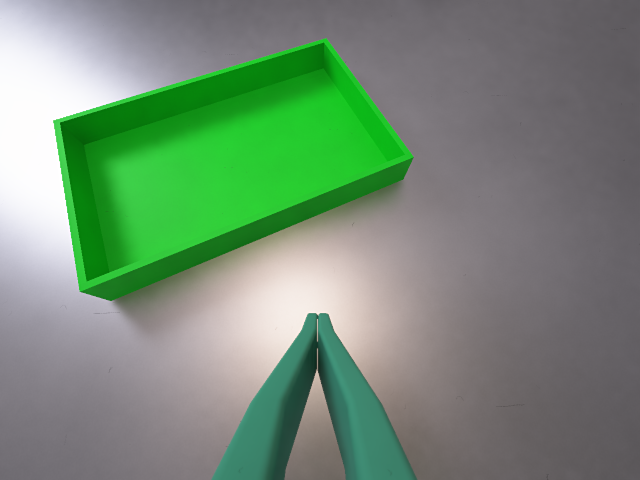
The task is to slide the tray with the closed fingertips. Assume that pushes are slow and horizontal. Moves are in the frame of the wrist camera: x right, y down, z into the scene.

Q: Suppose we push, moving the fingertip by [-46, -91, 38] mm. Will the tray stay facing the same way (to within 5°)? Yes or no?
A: Yes
